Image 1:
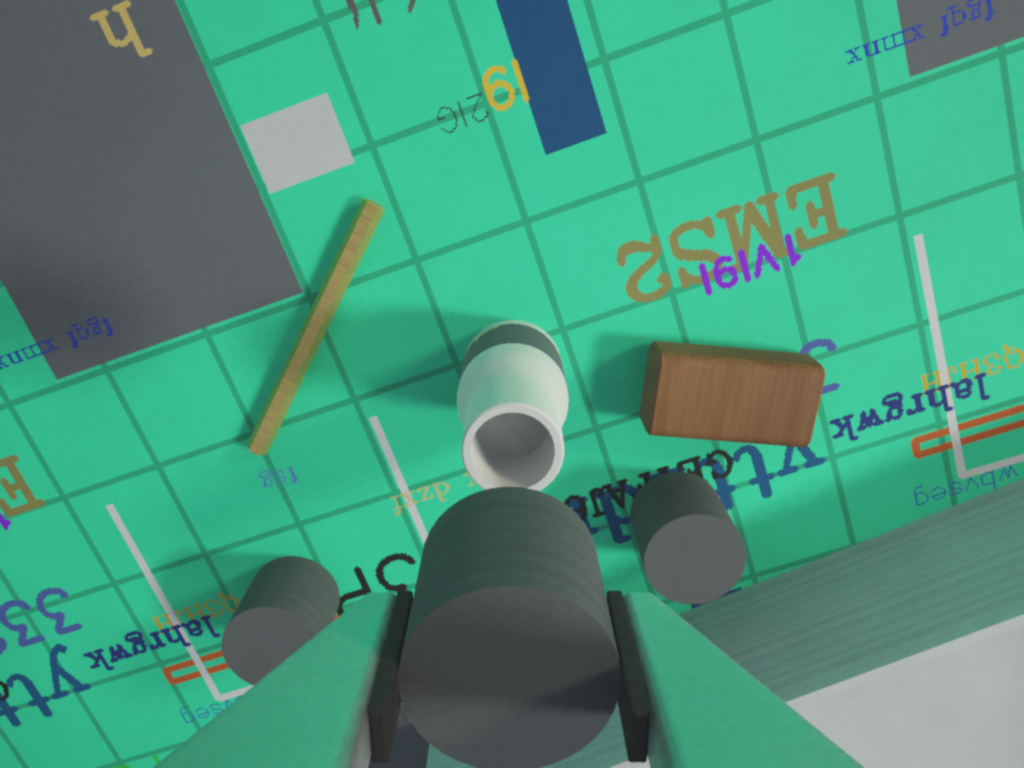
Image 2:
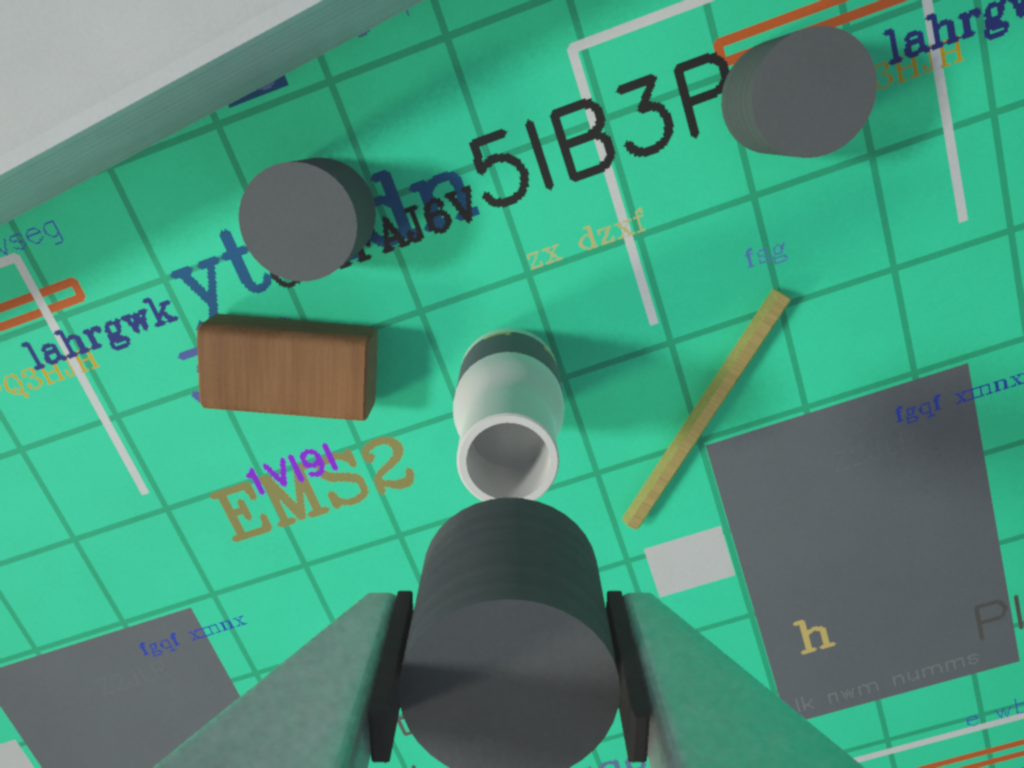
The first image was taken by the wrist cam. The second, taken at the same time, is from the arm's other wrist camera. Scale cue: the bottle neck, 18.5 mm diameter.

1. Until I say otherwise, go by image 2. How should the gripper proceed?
It's lined up and straight, so guide it straight on.
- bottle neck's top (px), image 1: [512, 452]
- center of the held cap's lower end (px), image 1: [509, 565]
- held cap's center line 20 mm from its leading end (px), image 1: [509, 663]
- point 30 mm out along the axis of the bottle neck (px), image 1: [512, 535]
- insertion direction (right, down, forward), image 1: [0.00, -0.31, 0.95]
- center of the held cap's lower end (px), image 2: [510, 575]
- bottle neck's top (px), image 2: [508, 462]
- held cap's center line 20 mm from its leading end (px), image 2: [509, 674]
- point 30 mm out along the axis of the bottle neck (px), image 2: [507, 547]
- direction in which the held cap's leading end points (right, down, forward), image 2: [0.00, -0.31, 0.95]
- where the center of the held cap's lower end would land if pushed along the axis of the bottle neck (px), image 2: [510, 460]
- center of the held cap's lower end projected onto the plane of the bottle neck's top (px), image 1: [510, 453]

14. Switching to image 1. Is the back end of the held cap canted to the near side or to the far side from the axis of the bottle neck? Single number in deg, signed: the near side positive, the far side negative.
0
